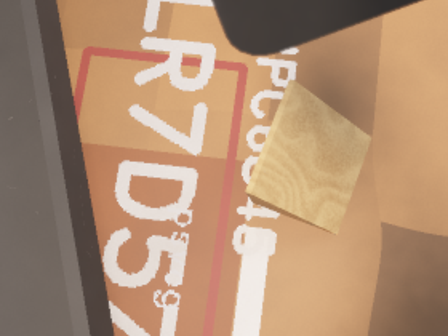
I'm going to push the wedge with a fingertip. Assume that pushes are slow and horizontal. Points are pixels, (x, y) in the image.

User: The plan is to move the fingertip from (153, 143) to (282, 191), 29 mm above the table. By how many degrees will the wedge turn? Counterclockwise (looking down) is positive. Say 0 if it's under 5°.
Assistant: 41
